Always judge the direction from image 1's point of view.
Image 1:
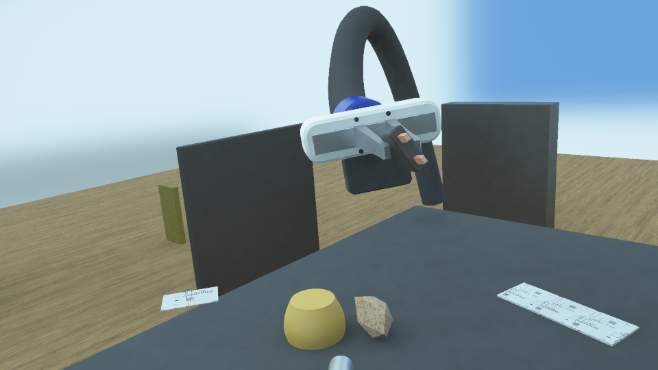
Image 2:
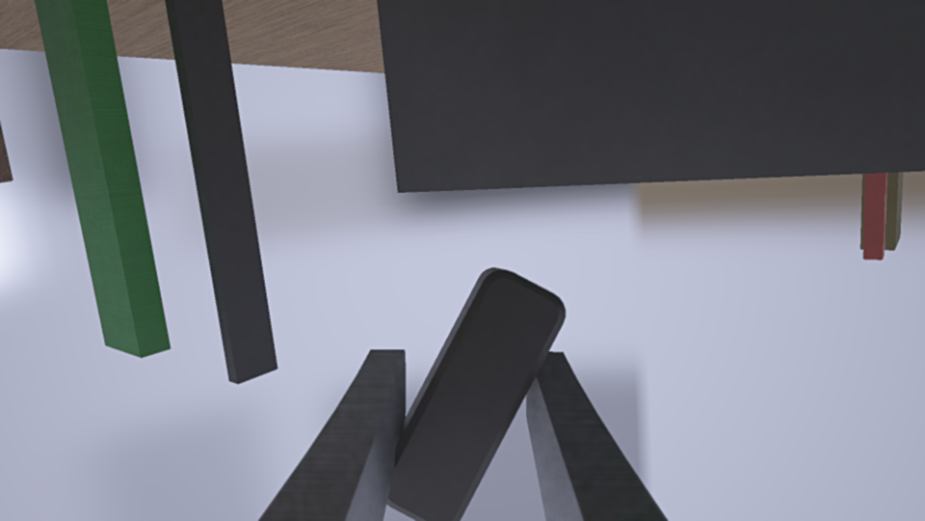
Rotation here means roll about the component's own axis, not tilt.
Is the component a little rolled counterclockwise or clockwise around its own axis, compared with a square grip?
counterclockwise
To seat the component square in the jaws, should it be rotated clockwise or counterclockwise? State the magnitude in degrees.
clockwise, 27°
